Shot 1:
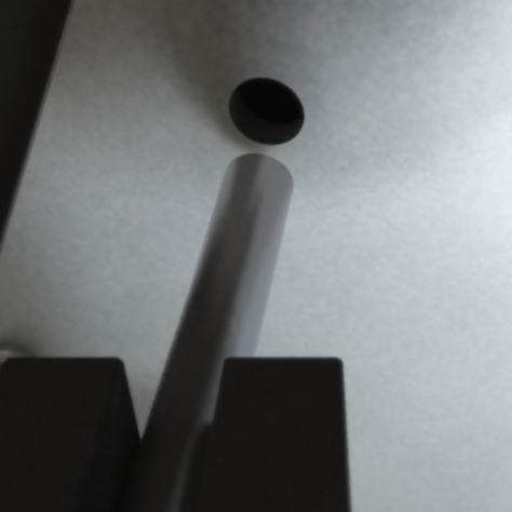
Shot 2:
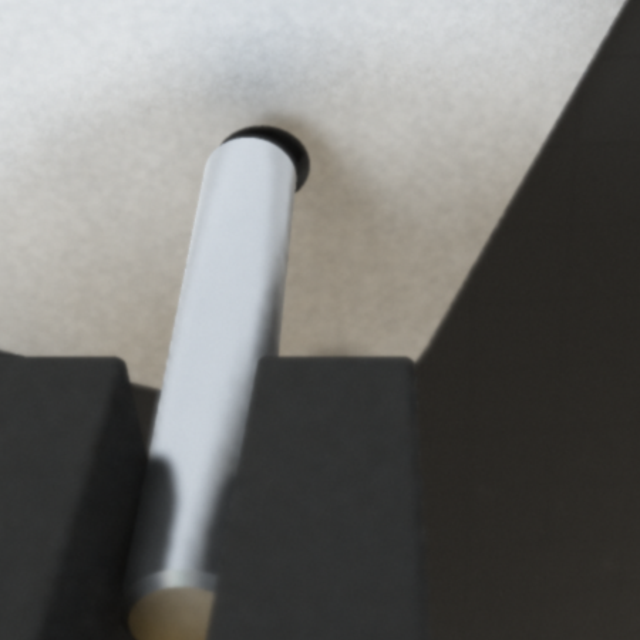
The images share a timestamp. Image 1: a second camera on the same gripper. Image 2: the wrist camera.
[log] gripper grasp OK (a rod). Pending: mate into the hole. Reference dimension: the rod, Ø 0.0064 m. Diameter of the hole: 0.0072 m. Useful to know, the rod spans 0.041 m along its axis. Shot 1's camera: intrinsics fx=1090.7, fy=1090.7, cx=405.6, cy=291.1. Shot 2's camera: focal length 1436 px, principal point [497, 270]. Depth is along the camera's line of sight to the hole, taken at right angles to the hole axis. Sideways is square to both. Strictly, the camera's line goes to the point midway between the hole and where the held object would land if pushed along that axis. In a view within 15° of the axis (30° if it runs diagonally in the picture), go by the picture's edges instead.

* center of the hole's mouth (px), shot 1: [266, 112]
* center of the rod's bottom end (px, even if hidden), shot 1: [259, 178]
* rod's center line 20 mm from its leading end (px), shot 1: [218, 332]
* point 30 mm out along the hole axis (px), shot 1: [177, 320]
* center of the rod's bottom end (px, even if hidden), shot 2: [251, 172]
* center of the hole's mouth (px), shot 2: [262, 165]
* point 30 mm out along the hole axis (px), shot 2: [257, 451]
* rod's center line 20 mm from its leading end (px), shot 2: [225, 350]
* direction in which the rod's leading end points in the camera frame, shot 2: [-0.06, -0.59, 0.81]
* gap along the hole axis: 5.9 mm
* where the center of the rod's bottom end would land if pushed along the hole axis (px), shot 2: [252, 126]
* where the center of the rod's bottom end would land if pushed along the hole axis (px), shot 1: [273, 144]
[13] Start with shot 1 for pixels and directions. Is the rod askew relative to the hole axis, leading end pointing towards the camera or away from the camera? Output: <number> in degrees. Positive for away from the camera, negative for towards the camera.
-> -1
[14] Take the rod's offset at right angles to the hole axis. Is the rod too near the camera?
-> No
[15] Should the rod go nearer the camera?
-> Yes
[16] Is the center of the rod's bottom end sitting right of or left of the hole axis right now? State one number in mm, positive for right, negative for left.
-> +1.8
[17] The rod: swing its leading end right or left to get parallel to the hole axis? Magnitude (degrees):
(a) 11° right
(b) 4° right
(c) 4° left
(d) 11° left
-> b
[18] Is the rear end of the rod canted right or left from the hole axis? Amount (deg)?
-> 4° right
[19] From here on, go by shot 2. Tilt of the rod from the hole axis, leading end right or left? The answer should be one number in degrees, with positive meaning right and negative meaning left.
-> +4
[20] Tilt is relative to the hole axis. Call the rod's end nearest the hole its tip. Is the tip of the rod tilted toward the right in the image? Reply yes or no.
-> yes
